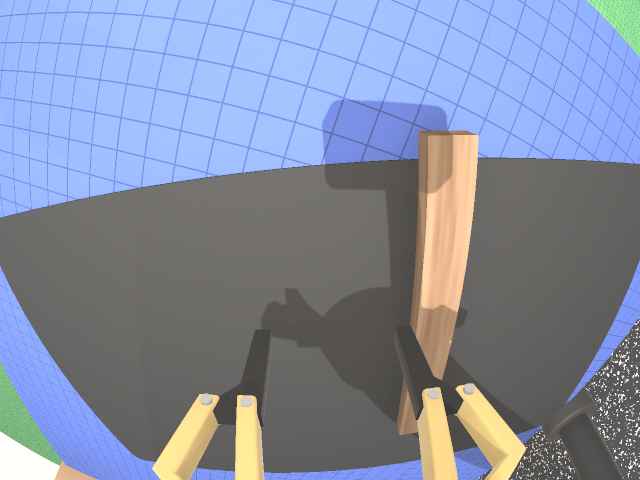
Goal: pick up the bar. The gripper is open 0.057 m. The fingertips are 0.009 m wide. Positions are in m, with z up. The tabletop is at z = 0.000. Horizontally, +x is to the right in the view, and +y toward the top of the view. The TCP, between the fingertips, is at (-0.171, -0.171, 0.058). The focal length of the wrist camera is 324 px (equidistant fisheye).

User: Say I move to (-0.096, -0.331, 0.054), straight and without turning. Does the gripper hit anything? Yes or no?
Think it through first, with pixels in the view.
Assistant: Path of the gripper's tip: (334, 336) to (416, 457)
Height above the table: 0.058 m to 0.054 m
Nothing is in the way.
Answer: No

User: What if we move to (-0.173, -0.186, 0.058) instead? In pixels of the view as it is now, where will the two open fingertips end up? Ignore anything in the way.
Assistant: (269, 358) and (385, 355)

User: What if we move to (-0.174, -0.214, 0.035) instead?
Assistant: (277, 360) and (372, 358)
